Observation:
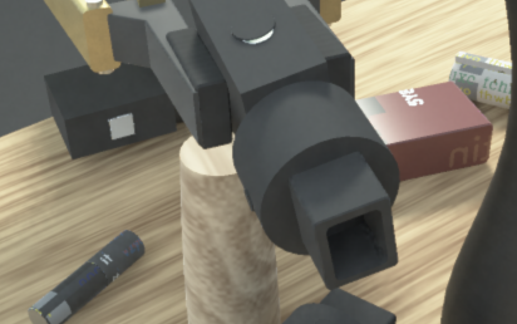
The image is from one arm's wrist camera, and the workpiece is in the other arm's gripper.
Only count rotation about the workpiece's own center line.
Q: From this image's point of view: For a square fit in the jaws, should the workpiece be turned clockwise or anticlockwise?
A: Clockwise
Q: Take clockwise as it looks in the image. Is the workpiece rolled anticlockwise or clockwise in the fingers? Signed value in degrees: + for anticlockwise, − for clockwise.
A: 11
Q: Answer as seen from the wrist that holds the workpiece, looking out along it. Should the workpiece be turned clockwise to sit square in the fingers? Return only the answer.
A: No
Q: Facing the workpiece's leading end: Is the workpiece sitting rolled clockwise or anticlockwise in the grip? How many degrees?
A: Anticlockwise, 11°
